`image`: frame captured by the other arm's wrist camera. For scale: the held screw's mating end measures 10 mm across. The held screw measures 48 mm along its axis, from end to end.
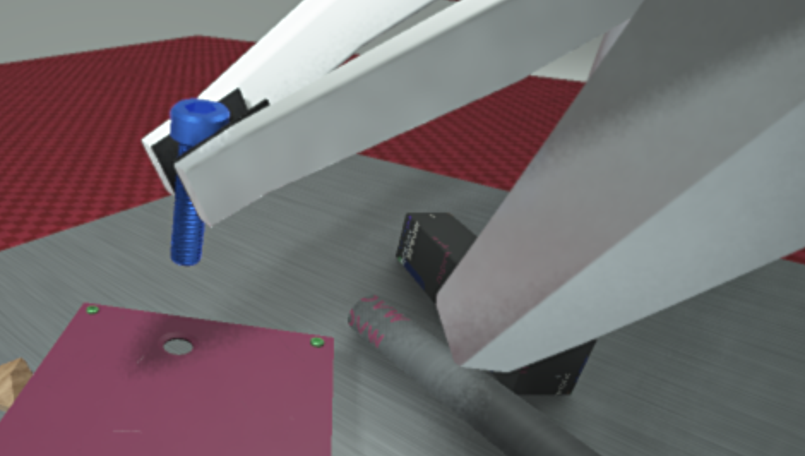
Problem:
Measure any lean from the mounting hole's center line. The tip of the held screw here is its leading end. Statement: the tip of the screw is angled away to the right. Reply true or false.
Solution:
false
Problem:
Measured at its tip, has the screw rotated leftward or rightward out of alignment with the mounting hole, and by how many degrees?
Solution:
Leftward, 3°
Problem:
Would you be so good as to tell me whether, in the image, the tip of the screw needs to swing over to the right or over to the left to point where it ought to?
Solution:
It needs to swing 3° over to the right.
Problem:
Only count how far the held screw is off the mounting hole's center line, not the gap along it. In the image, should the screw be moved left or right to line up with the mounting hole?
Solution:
Left
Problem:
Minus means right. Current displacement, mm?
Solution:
-1.4 mm
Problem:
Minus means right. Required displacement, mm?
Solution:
1.4 mm
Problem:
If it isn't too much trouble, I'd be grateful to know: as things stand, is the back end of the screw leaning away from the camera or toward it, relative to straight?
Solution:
Toward
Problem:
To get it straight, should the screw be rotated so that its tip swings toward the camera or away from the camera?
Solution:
Toward the camera
